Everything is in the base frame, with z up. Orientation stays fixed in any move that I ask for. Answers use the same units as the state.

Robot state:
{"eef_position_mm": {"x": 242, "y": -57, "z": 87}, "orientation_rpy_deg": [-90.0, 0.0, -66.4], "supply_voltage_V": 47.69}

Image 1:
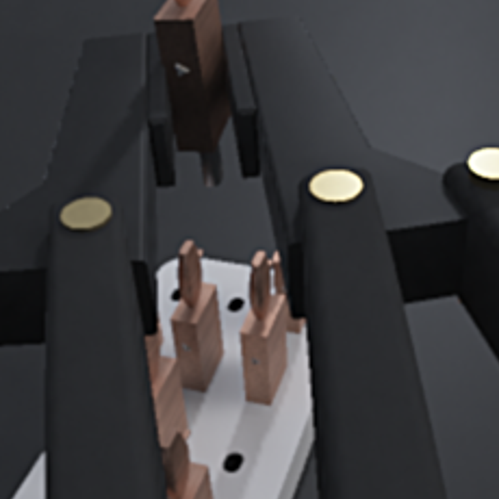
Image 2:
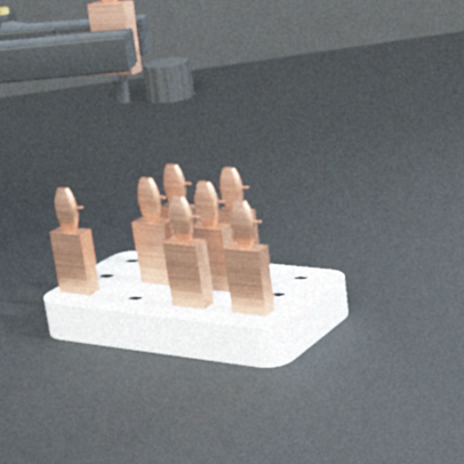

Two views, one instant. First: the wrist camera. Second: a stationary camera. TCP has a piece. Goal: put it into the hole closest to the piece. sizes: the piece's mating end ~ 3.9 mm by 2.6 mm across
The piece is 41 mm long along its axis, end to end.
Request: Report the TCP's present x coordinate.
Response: 242

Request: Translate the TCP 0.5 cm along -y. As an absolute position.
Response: {"x": 242, "y": -62, "z": 87}

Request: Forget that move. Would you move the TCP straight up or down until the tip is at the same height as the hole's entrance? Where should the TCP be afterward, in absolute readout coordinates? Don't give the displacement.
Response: {"x": 242, "y": -57, "z": 28}
